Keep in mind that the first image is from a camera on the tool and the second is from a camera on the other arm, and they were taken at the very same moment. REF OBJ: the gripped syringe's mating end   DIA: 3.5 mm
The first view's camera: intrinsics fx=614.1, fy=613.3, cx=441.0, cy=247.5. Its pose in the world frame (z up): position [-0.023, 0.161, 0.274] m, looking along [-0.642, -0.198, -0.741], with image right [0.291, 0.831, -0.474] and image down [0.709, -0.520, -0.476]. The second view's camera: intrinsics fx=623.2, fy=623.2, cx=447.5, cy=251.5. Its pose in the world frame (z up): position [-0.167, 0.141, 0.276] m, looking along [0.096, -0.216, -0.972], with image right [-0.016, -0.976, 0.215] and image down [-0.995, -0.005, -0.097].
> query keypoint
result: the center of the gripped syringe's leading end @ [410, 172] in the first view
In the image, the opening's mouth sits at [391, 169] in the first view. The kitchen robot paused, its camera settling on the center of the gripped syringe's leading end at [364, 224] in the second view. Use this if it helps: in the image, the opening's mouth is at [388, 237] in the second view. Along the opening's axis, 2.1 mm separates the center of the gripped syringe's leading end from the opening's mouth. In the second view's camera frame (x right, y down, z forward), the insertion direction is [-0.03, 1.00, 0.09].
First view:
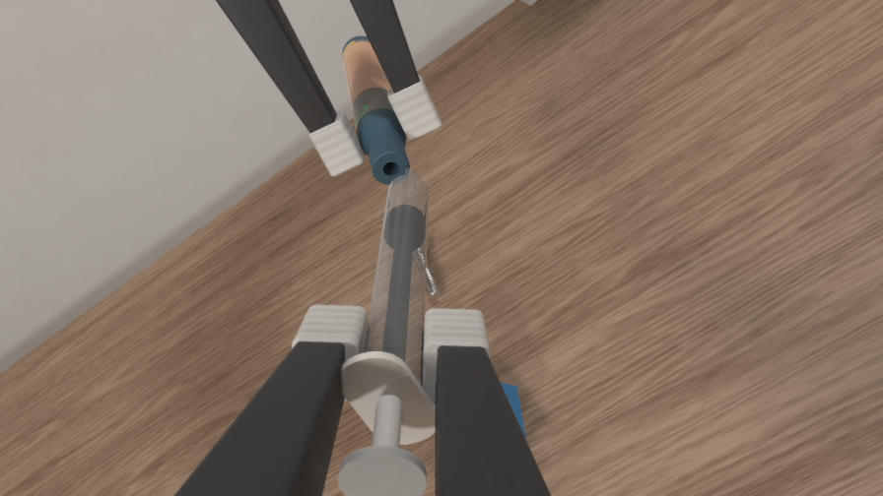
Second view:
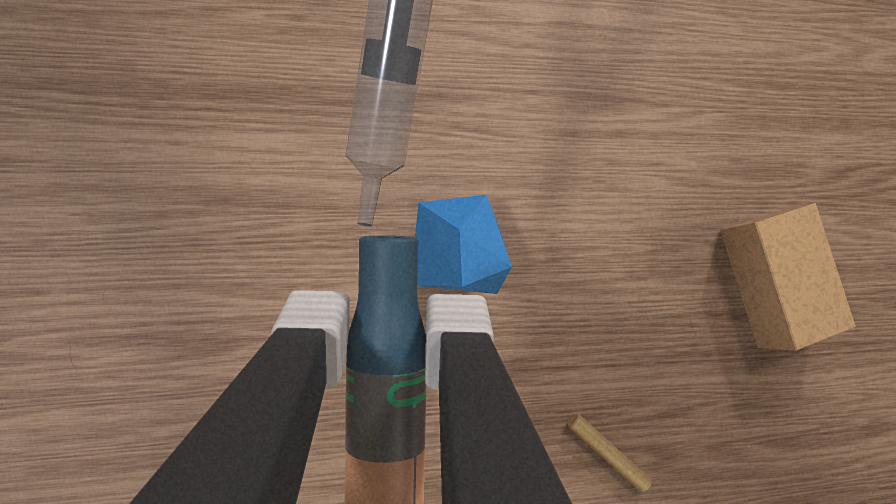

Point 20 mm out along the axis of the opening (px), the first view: [401, 208]
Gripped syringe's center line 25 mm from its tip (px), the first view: [406, 218]
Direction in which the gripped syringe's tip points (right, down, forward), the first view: [0.00, -0.56, 0.83]
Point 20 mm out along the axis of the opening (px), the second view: [390, 127]
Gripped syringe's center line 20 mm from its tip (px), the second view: [382, 116]
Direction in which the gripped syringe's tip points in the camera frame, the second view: [-0.19, 0.96, 0.22]
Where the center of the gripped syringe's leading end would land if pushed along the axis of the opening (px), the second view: [364, 235]
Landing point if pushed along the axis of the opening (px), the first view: [409, 168]

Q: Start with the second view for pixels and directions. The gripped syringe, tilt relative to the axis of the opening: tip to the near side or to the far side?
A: Far side

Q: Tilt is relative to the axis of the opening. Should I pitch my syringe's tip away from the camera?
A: No.

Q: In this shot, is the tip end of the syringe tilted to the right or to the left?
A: It's tilted to the left.

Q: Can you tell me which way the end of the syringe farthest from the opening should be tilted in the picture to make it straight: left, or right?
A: Left

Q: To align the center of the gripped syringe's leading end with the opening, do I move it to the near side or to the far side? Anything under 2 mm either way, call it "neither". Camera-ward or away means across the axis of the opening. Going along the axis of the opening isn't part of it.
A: Near side

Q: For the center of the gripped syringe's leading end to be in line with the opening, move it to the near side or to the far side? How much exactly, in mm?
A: 2.6 mm to the near side
